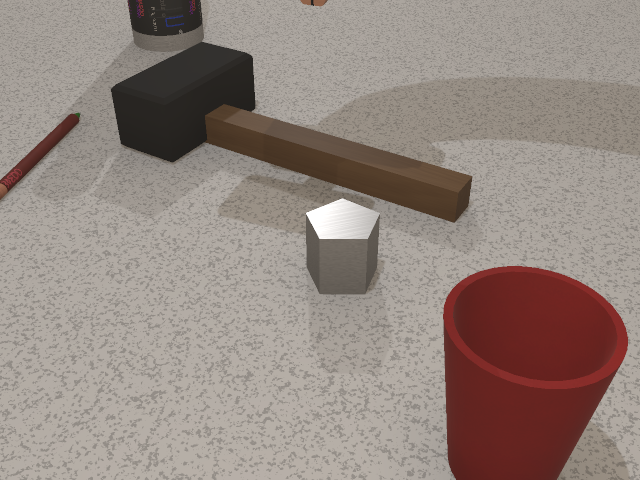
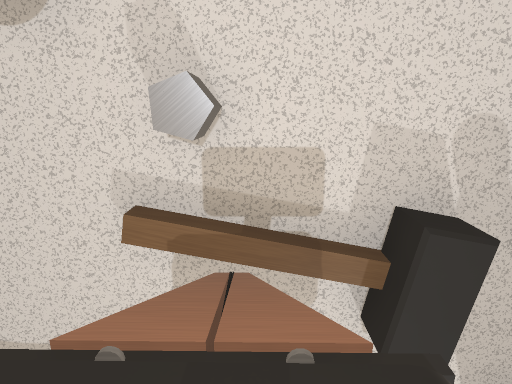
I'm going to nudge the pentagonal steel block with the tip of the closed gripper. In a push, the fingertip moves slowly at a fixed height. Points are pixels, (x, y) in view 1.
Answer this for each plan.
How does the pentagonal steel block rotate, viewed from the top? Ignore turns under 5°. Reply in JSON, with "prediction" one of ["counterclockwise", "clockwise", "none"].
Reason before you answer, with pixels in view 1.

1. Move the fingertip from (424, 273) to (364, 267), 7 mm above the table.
Center of mass: (342, 248)
Looking along the push, its line passes 1 mm left of the center of mass.
That leaves almost no lever to turn it.
Answer: {"prediction": "none"}
